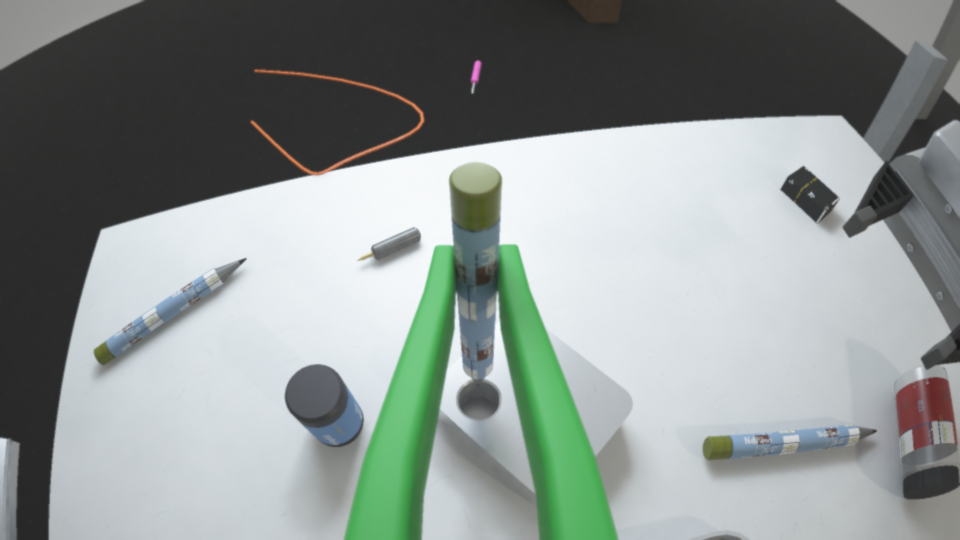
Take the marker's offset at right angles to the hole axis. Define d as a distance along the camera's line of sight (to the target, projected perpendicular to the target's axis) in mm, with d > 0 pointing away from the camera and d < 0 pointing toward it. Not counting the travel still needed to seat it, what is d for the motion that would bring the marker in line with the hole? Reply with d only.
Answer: -5.6
